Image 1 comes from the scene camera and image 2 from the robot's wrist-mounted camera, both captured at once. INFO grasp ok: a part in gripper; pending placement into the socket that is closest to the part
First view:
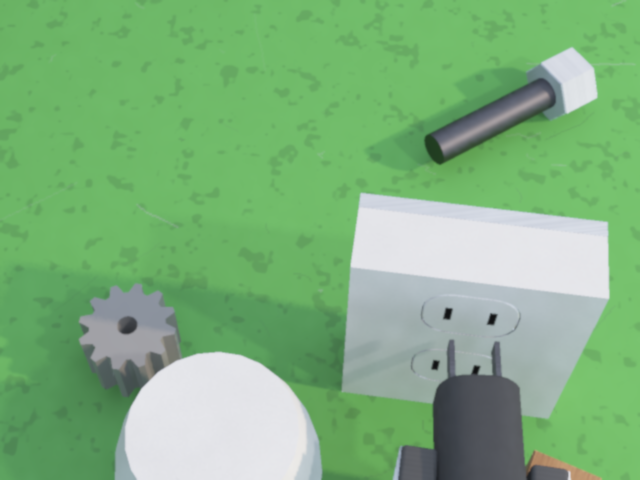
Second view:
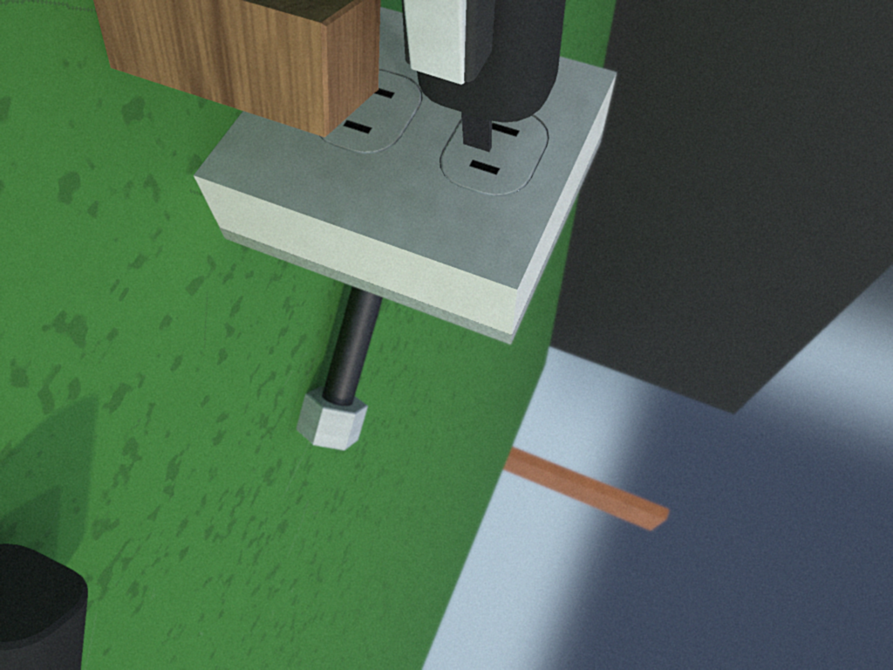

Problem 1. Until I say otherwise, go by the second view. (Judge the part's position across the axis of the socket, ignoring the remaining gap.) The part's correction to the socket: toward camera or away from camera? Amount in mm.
Away from camera, 1 mm.
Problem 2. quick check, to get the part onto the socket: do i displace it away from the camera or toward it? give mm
away from the camera, 1 mm
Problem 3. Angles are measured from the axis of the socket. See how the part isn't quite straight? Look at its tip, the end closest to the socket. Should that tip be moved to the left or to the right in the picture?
Left
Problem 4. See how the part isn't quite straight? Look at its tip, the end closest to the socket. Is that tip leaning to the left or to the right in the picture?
Right
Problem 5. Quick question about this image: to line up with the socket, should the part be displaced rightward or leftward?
It should be displaced rightward.
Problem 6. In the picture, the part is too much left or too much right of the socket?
Too much left
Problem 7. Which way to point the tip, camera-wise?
Toward the camera.
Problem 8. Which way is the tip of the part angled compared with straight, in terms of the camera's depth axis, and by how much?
Away from the camera, 5°
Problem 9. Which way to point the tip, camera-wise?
Toward the camera.
